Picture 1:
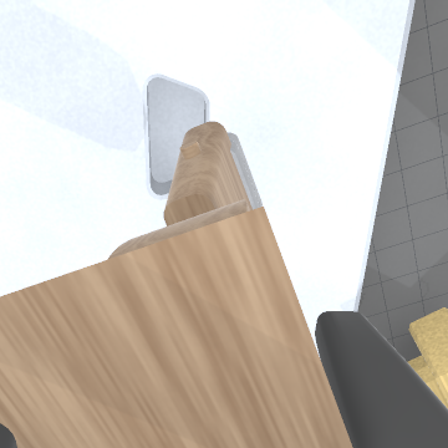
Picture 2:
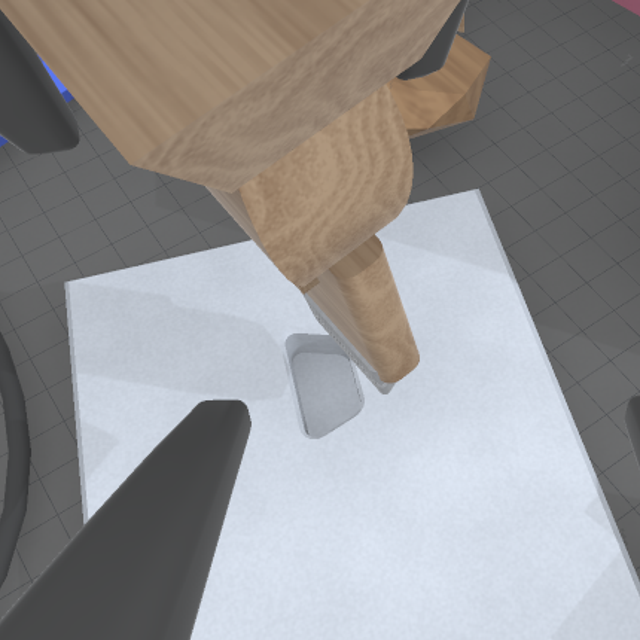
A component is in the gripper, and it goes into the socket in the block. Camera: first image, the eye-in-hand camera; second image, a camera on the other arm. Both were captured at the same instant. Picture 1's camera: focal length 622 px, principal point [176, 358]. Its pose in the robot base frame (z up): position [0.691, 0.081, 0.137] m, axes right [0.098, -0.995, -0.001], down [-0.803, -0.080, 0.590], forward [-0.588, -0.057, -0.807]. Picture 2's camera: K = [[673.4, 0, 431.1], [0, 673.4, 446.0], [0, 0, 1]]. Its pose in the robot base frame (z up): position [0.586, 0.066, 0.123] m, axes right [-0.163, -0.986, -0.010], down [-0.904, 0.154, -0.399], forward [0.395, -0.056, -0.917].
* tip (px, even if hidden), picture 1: [228, 174]
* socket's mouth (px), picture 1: [176, 140]
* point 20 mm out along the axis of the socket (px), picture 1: [176, 175]
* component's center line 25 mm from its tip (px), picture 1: [219, 234]
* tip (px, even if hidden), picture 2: [371, 346]
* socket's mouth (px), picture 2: [323, 376]
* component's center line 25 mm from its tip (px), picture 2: [335, 263]
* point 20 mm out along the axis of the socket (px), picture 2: [304, 317]
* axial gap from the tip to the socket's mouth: 11.1 mm
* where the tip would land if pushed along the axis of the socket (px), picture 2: [376, 377]
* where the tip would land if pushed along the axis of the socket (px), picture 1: [225, 154]
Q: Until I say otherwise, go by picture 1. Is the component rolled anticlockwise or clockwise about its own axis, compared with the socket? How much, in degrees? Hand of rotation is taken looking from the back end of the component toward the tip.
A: 23° anticlockwise
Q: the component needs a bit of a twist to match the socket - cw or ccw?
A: cw
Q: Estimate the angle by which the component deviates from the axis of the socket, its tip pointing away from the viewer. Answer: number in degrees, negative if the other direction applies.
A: -1
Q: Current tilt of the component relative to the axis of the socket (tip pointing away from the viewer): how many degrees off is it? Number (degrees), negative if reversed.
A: -1
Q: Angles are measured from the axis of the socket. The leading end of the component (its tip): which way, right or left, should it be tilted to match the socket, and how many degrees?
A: Left, 7°
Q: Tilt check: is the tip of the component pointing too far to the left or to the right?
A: right
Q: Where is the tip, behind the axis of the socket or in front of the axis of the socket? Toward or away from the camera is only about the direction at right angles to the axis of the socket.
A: behind
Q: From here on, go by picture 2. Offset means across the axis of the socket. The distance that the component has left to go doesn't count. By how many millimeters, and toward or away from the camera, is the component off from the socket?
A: 2.9 mm toward the camera.
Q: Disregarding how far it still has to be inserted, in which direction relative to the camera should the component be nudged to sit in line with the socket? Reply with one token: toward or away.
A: away
